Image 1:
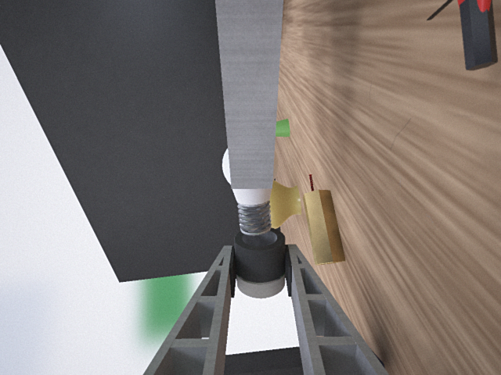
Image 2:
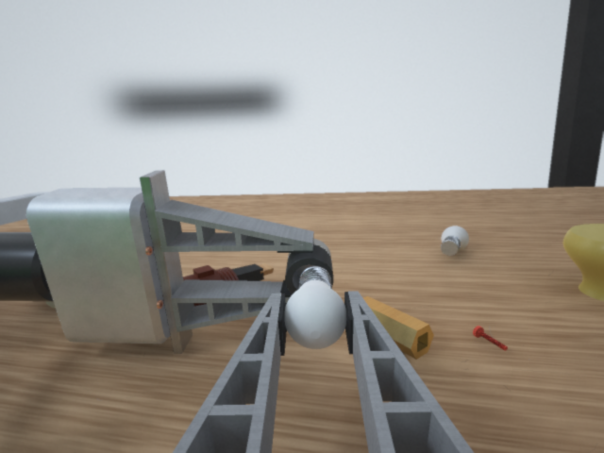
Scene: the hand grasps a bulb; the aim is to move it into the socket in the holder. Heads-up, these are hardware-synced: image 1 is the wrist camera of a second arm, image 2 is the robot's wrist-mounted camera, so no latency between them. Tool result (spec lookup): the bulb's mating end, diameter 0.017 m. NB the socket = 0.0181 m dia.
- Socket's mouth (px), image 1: x=259, y=237
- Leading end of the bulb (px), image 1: x=255, y=228
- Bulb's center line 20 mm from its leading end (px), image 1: x=252, y=193
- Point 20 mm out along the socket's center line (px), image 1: x=258, y=201
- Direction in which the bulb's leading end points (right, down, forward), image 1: [0.08, 0.94, 0.32]
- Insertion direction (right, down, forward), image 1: [0.04, 0.95, 0.32]
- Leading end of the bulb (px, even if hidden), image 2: x=315, y=280
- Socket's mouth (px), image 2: x=309, y=279
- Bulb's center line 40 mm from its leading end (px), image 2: x=315, y=323
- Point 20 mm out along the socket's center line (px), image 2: x=309, y=300
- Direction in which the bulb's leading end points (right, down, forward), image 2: [0.04, -0.30, 0.95]
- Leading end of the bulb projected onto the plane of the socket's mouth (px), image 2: x=315, y=276
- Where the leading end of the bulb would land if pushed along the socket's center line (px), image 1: x=256, y=234

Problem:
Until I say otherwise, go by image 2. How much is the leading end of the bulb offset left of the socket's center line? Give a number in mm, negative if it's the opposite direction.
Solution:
-3.2

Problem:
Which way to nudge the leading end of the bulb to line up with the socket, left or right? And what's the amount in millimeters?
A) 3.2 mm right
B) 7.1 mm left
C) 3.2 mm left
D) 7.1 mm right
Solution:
C

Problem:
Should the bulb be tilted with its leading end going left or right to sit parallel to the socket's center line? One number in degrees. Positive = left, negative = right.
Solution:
0

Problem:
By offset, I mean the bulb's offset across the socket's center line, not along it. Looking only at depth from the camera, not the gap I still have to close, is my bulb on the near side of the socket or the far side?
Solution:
It's on the near side.

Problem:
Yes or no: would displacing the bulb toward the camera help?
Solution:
No

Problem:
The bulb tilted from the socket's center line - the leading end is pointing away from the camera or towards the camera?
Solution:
Away

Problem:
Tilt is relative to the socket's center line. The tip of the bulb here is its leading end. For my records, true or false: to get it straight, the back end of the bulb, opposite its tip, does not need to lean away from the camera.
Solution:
False
